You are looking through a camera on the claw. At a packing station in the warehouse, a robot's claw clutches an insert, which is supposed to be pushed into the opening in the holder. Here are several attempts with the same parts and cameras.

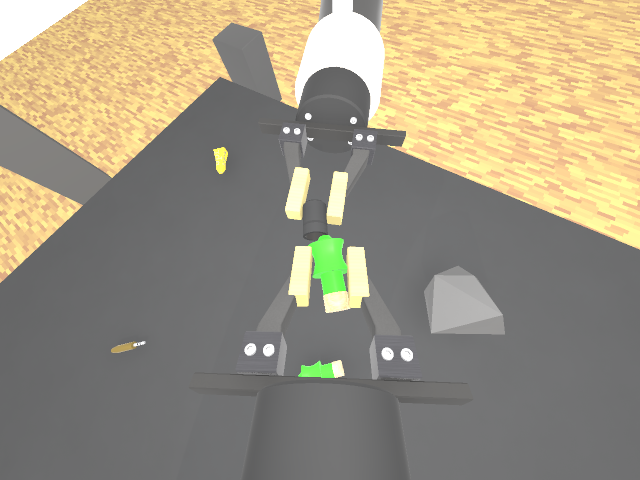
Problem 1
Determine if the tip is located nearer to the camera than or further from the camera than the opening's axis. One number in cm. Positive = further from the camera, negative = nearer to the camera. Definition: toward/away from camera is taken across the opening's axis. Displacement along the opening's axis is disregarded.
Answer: 0.05
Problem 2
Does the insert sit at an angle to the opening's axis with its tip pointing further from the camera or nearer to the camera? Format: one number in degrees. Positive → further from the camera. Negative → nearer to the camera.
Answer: 0
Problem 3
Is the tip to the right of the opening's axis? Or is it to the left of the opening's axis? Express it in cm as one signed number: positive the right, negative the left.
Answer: 0.58
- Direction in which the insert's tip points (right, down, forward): [-0.17, -0.92, 0.35]

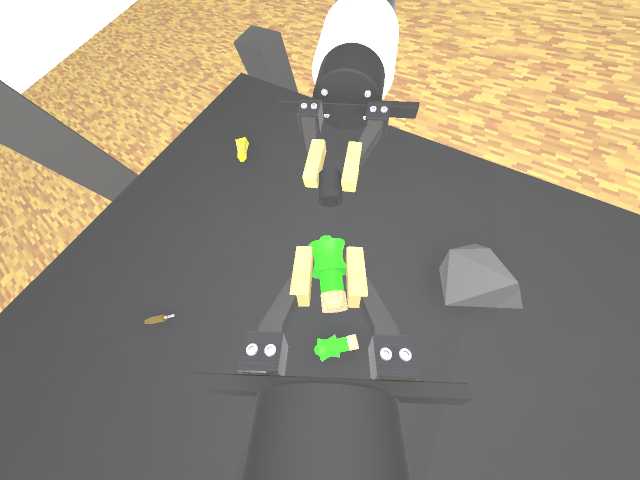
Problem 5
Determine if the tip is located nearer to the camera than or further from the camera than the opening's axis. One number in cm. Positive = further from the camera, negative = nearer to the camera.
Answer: 0.09
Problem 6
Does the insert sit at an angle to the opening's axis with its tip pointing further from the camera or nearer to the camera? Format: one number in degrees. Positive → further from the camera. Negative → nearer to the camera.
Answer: 5
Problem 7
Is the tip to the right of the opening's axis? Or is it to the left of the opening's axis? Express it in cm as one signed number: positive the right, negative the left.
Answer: -0.41
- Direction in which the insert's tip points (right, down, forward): [-0.10, -0.89, 0.44]

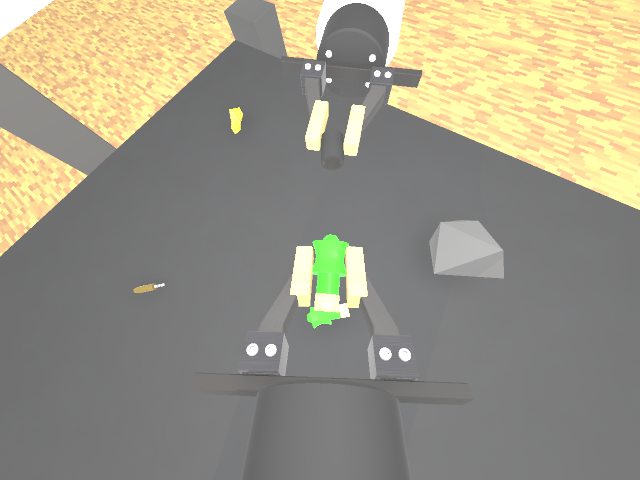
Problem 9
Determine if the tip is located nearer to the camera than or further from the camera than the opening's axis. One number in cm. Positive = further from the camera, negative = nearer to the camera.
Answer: 0.39
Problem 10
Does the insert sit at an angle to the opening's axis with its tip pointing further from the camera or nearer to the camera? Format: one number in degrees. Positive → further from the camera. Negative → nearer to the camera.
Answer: -1
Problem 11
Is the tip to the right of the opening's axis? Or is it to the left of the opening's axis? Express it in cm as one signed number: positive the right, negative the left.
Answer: -0.17
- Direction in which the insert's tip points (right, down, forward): [0.08, -0.95, 0.29]

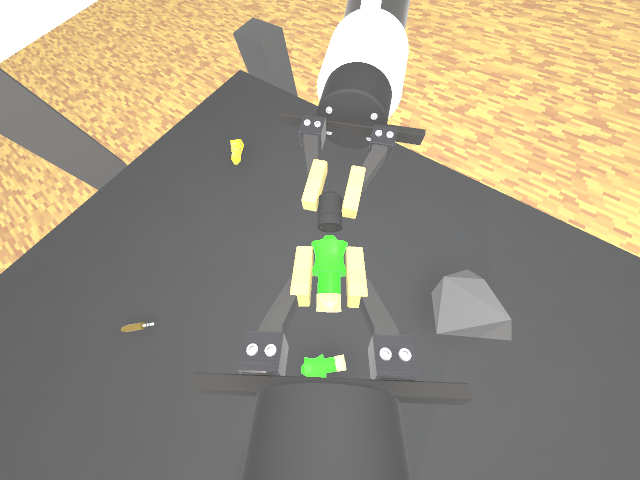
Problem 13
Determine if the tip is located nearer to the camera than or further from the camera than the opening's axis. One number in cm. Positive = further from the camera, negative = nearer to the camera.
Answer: 0.00
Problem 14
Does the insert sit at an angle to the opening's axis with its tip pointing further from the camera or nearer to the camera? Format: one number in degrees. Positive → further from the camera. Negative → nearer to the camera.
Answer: 0
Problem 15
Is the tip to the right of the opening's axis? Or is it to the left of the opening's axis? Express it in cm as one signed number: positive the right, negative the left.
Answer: 0.00
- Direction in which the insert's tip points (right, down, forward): [0.03, -0.94, 0.35]

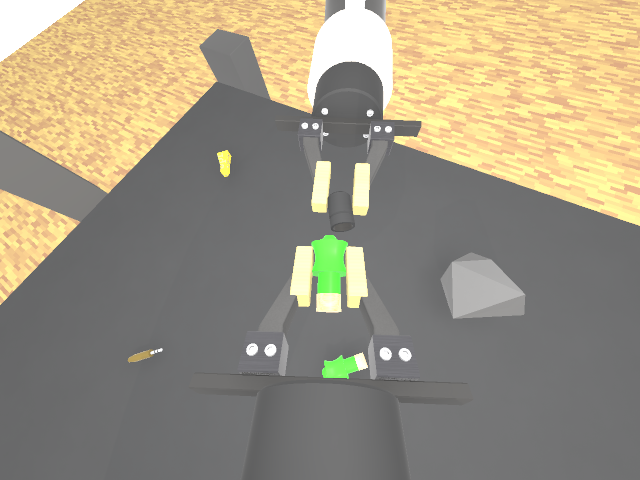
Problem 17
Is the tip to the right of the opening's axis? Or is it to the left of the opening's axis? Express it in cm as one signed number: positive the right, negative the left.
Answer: -0.96
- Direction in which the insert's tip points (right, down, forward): [0.03, -0.94, 0.35]

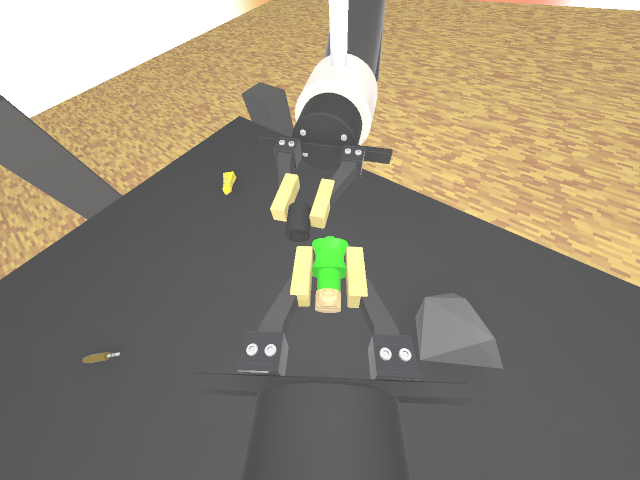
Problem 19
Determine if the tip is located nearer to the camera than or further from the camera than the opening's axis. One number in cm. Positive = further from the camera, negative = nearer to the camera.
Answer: 0.07
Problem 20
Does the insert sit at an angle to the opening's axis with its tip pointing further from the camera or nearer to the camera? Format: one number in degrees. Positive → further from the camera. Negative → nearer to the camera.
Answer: 1
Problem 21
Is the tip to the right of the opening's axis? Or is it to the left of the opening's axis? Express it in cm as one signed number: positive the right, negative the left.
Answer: 2.20
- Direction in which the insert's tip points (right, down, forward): [0.05, -0.85, 0.53]

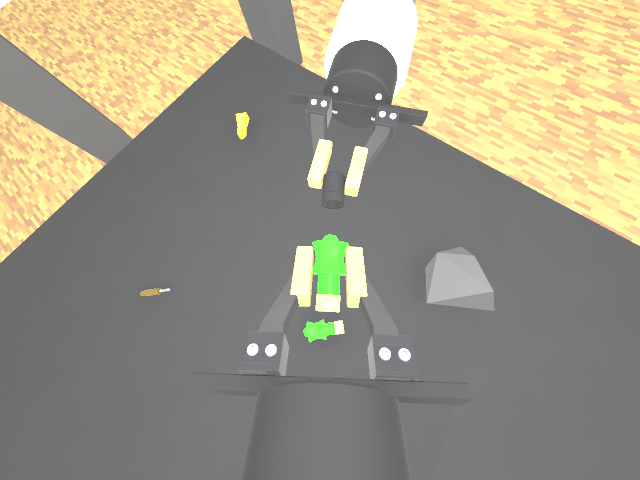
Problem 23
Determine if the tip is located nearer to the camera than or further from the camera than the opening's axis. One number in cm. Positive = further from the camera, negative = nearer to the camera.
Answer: -1.17
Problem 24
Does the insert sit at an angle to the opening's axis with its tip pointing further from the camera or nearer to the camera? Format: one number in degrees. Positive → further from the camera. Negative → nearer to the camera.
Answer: 0
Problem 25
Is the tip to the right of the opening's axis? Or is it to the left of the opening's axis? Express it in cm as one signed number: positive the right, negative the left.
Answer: -0.06
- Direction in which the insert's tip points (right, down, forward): [0.05, -0.97, 0.25]

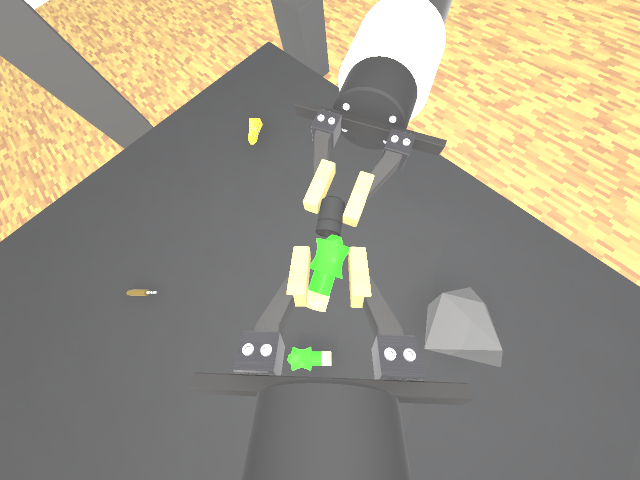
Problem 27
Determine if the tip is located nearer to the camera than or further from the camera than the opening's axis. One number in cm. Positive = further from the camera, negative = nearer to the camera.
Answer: -0.02
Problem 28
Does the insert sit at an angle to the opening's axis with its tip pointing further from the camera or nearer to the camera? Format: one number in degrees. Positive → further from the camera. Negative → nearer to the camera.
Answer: -8
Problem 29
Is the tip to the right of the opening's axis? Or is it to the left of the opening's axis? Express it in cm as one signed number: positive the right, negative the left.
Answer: 0.57
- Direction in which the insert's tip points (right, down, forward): [0.30, -0.94, 0.14]
